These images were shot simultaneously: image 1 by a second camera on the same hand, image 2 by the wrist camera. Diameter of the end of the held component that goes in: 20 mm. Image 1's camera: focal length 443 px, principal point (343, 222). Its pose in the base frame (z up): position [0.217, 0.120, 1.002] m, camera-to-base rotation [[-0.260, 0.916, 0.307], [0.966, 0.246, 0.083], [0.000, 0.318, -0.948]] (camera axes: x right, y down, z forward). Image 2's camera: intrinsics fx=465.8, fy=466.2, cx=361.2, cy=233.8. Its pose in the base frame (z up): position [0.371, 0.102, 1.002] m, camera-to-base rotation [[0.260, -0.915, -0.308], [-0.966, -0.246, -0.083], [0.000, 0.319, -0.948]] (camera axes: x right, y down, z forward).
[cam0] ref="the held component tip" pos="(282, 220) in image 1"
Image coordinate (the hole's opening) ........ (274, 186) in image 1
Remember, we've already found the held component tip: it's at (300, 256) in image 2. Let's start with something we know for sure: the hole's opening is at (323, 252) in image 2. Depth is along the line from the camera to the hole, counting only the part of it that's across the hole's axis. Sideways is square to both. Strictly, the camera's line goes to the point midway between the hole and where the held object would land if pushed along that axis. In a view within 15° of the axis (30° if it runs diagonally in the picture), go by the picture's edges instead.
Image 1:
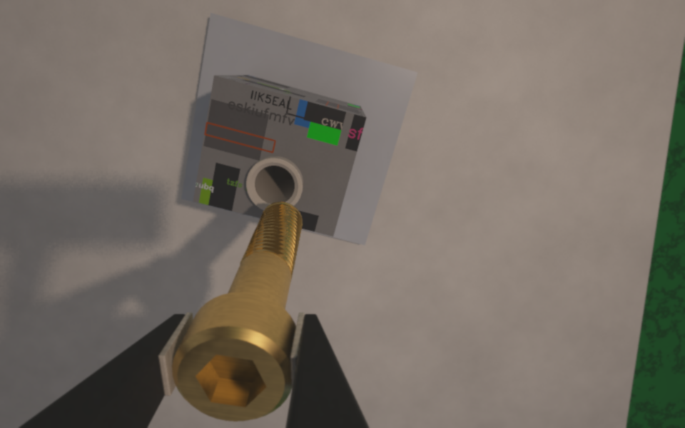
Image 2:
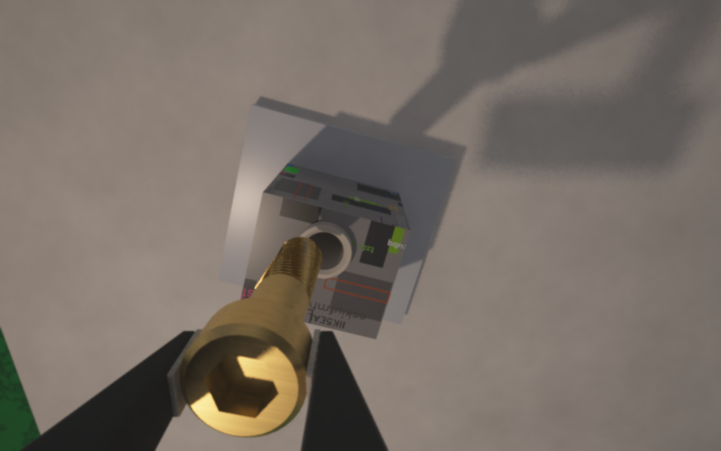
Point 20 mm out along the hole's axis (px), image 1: (268, 196)
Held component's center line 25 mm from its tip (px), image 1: (274, 243)
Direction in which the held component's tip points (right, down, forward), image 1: [-0.01, -0.39, 0.92]
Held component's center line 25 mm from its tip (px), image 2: (292, 274)
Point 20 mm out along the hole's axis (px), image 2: (320, 267)
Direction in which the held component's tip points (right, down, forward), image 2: [0.01, -0.25, 0.97]
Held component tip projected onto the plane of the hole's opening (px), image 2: (308, 235)
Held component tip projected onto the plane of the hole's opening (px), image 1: (289, 203)

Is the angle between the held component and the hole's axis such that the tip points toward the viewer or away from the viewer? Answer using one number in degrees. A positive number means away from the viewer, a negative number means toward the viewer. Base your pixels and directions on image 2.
+4

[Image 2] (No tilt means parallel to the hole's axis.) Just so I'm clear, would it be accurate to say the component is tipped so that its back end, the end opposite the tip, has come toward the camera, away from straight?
Yes

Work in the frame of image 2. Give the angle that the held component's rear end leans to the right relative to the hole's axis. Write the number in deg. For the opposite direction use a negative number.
-2

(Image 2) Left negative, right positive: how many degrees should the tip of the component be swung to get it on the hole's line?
-2°

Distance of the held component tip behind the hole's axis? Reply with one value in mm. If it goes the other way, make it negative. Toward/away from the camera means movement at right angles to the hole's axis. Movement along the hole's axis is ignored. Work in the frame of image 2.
-6.8

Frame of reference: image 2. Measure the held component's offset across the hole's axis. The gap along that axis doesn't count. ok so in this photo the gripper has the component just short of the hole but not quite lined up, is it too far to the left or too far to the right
too far to the left
